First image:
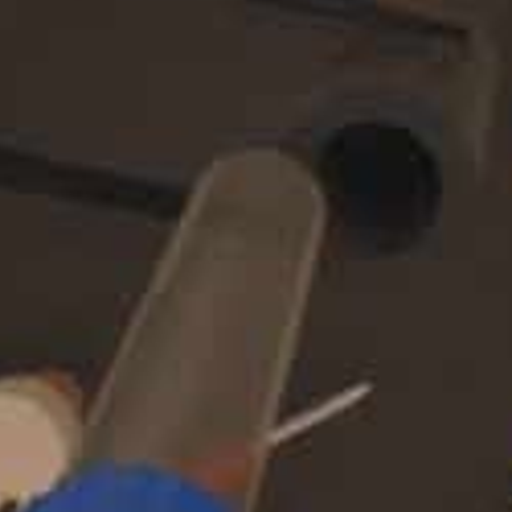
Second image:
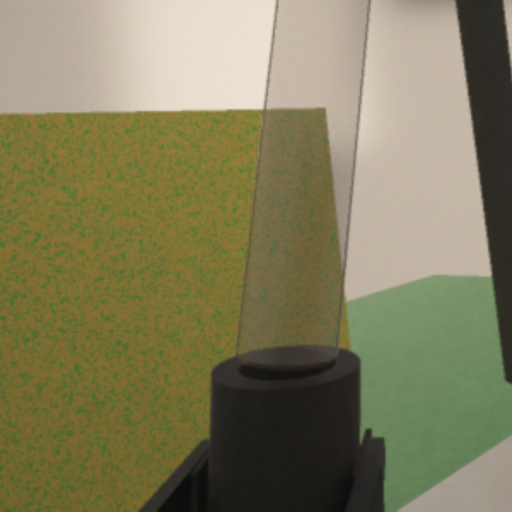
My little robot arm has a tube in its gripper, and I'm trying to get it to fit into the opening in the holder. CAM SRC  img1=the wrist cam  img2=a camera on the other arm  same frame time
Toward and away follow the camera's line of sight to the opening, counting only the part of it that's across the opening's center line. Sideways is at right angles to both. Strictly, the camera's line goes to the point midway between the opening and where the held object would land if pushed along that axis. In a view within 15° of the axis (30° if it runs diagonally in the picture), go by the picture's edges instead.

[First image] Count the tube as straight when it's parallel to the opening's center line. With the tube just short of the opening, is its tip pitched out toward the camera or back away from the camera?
Out toward the camera
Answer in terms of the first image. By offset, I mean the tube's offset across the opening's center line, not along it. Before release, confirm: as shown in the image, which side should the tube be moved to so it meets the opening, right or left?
Right
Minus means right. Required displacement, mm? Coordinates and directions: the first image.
-13.6 mm
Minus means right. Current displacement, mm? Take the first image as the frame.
13.6 mm
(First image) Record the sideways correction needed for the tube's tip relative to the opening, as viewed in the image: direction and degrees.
Right, 4°
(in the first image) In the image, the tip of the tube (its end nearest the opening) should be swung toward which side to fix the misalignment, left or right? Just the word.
right
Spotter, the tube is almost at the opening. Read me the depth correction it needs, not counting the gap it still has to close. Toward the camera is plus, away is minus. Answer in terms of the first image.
+7.4 mm
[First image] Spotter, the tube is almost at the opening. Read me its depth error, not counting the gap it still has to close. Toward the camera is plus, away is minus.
-7.4 mm
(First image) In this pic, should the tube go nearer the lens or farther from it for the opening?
Nearer
